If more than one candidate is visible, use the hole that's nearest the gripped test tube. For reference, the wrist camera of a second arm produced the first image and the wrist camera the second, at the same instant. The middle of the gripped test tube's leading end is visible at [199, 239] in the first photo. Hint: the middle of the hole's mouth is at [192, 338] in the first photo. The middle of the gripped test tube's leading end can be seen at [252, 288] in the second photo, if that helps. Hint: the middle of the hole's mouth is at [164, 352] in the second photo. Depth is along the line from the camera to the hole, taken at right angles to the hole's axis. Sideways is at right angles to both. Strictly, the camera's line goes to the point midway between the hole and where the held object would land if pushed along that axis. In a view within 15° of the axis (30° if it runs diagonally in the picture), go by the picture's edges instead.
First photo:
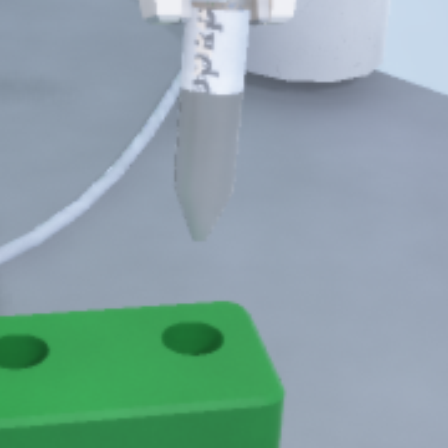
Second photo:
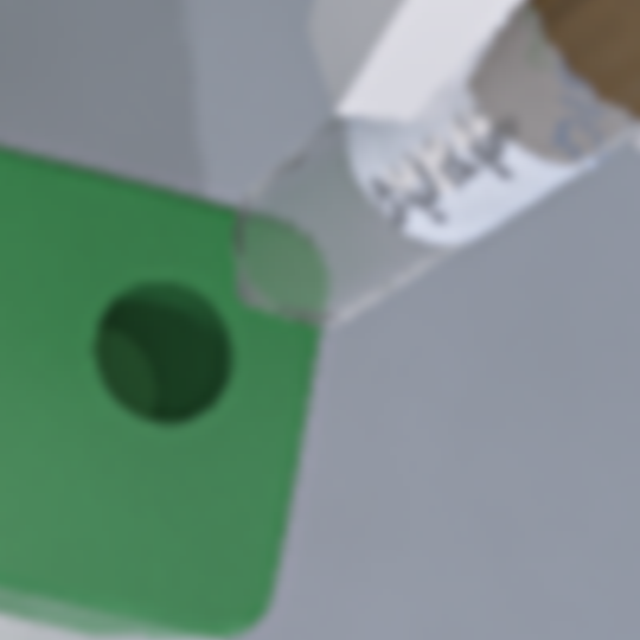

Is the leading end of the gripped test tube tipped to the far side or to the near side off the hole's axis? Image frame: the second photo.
near side
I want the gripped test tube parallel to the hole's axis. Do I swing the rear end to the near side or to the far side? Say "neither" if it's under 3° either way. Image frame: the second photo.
near side
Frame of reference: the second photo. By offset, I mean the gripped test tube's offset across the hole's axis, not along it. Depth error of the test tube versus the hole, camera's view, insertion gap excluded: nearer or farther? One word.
farther
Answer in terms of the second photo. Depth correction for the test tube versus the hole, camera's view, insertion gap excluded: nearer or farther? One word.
nearer
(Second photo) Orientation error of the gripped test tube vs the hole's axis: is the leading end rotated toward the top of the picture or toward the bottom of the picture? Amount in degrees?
4° down
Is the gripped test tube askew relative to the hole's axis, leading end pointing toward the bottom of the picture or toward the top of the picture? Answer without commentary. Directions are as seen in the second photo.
down
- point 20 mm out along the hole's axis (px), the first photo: [197, 236]
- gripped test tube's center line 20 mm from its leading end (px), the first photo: [208, 122]
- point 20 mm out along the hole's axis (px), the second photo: [243, 311]
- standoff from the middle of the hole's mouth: 18 mm
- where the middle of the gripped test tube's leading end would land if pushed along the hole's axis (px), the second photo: [180, 327]
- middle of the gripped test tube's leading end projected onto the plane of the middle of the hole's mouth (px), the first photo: [195, 331]
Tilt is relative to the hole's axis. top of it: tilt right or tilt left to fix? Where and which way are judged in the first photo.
left
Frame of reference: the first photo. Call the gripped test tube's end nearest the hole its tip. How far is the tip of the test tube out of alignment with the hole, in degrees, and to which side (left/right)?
2 degrees, left
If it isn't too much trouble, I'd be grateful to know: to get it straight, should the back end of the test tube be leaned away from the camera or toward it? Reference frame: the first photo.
Toward
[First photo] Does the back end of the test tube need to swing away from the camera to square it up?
No
